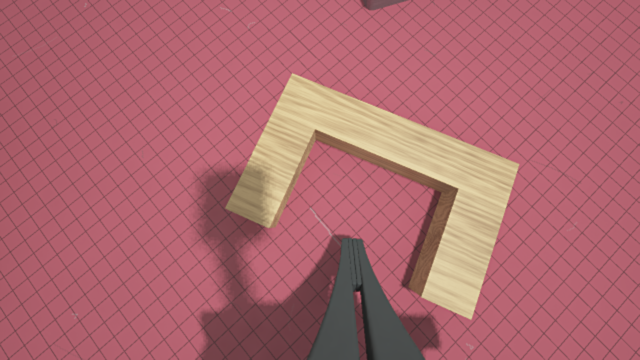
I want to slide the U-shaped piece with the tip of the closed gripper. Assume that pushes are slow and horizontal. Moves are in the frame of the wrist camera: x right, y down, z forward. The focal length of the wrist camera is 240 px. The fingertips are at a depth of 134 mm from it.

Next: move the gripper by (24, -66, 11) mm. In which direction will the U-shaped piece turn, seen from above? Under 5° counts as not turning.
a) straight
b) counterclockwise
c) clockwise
a
